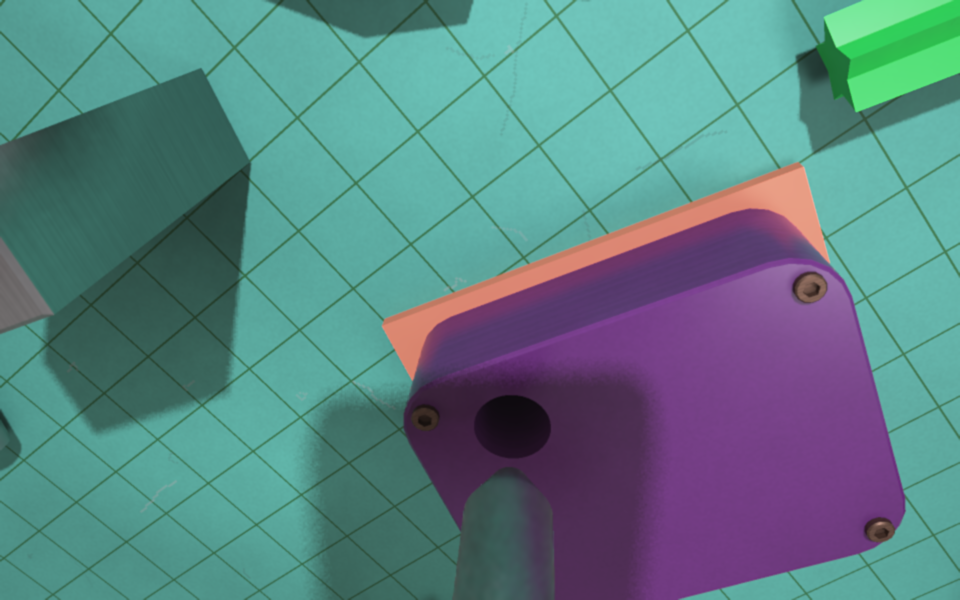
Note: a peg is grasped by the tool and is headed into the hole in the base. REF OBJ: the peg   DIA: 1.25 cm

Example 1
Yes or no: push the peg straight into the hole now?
Yes. It's lined up and straight, so push it straight in.
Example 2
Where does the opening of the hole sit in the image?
(512, 427)
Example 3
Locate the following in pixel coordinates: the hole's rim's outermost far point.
(510, 458)
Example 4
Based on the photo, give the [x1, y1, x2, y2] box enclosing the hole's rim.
[473, 394, 551, 458]
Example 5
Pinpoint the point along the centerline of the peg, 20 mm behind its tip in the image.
(504, 585)
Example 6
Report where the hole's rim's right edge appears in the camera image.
(550, 429)
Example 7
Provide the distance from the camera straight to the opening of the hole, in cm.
12.5 cm
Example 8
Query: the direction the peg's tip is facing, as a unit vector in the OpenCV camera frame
[0.07, -0.44, 0.90]
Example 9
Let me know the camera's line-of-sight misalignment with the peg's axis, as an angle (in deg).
39.6 degrees
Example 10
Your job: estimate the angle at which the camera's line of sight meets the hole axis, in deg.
35.6 degrees
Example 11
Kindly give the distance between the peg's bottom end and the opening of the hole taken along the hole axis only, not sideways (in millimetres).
13.5 mm
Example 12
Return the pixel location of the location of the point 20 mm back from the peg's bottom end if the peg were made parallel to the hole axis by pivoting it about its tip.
(504, 585)
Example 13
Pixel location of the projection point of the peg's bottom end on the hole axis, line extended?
(509, 480)
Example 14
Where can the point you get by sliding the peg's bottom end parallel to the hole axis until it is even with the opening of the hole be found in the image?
(512, 427)
